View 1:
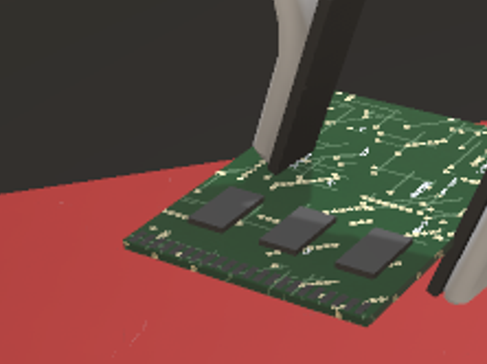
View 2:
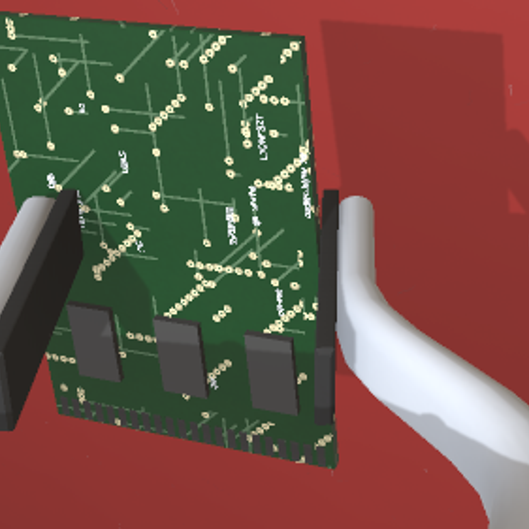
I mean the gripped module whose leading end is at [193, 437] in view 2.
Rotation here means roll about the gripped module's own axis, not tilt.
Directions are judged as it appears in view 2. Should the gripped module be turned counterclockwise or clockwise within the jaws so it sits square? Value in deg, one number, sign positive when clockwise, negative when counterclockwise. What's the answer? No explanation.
-19
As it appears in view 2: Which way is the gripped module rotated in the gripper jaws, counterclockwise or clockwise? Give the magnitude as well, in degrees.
clockwise, 19°
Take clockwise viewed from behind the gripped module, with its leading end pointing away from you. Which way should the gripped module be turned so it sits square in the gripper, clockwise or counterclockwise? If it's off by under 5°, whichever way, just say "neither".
counterclockwise
